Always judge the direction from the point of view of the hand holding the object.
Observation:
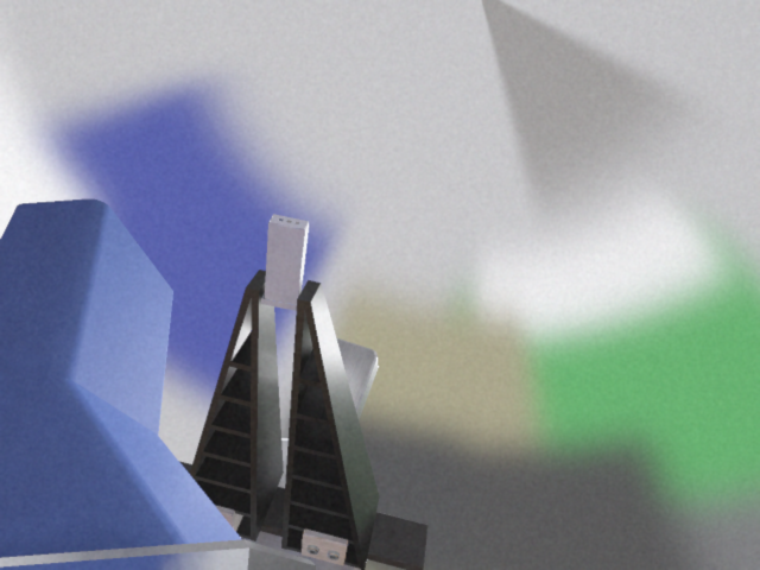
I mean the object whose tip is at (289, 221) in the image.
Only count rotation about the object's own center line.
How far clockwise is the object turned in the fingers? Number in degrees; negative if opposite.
7
